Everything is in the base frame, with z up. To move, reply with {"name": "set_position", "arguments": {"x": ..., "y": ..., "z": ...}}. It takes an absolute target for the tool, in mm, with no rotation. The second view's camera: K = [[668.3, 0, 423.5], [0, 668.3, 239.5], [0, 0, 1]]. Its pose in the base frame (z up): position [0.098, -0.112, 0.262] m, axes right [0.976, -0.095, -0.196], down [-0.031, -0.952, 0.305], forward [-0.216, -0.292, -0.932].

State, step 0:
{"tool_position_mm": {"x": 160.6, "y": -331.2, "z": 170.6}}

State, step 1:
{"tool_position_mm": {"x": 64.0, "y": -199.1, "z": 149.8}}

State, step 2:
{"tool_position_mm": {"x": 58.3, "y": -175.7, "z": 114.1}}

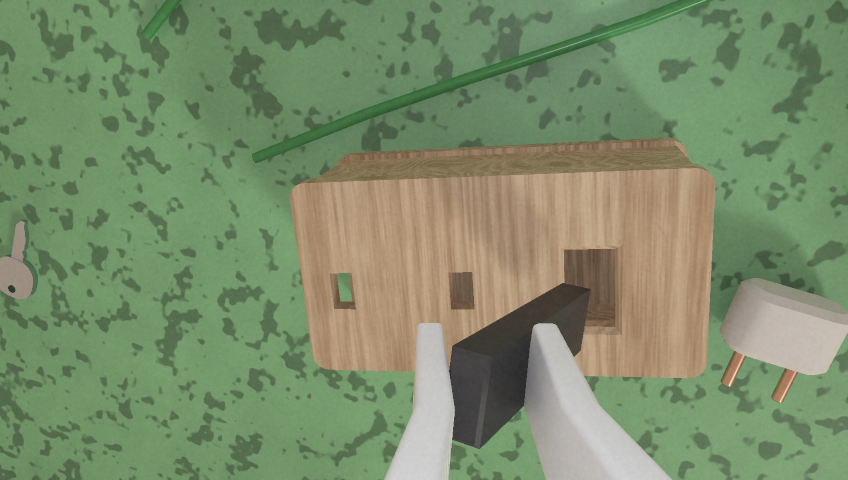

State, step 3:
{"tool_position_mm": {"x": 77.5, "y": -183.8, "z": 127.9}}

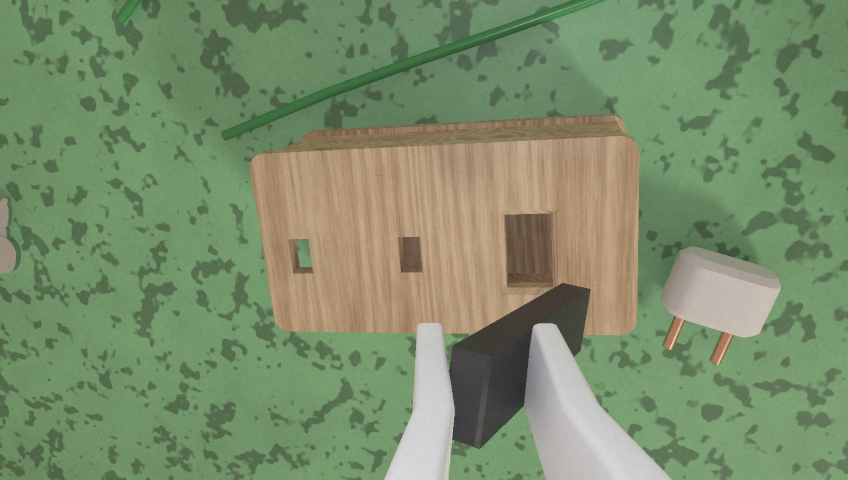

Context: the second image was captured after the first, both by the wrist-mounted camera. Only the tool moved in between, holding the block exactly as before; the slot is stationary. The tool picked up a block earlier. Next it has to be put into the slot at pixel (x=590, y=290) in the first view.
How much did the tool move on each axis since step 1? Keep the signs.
{"x": 13.5, "y": 15.3, "z": -21.9}
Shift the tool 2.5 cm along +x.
{"name": "set_position", "arguments": {"x": 102.5, "y": -183.8, "z": 127.9}}
